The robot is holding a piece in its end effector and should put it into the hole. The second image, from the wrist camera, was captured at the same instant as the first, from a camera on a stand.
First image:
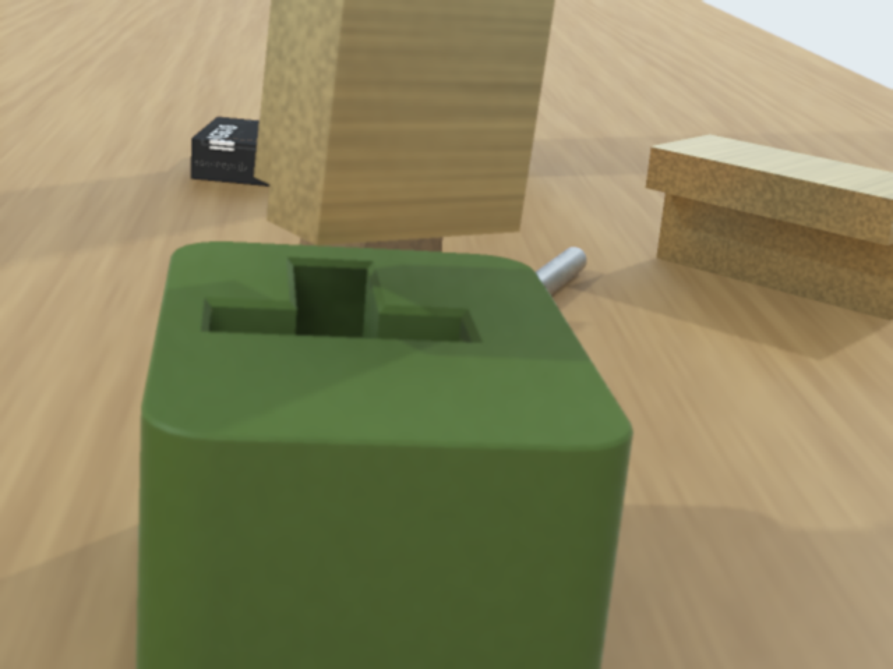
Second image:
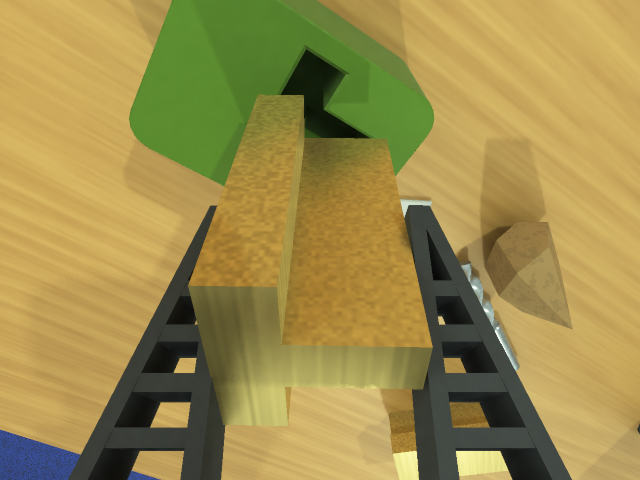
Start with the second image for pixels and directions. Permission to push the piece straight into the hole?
Not yet. Tilt the piece's back end 3 degrees to the near side, pivoting on its leading end. Turn it 32 degrees clockwise, as seen from its back end. Move the piece 0.9 mm right and 0.6 mm to the near side. Then guide it straight in.
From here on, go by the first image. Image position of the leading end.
[349, 205]
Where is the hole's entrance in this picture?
[336, 294]
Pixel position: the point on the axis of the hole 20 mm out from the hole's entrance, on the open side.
[345, 157]
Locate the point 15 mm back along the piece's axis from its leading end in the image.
[362, 98]
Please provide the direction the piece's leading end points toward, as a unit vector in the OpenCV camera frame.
[-0.13, 0.94, 0.31]
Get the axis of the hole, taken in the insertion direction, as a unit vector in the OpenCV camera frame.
[-0.09, 0.94, 0.32]
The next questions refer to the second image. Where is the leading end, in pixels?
[323, 155]
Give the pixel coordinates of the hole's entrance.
[326, 134]
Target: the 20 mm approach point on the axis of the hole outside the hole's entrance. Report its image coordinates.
[327, 163]
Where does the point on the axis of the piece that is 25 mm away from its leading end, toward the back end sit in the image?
[322, 204]
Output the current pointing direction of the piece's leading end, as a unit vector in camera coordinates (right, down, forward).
[0.02, -0.61, 0.79]
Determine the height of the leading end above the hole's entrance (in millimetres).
13.4
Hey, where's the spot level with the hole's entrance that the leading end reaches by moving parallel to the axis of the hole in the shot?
[323, 136]
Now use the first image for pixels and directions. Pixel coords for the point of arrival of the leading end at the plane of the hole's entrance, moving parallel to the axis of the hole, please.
[343, 296]
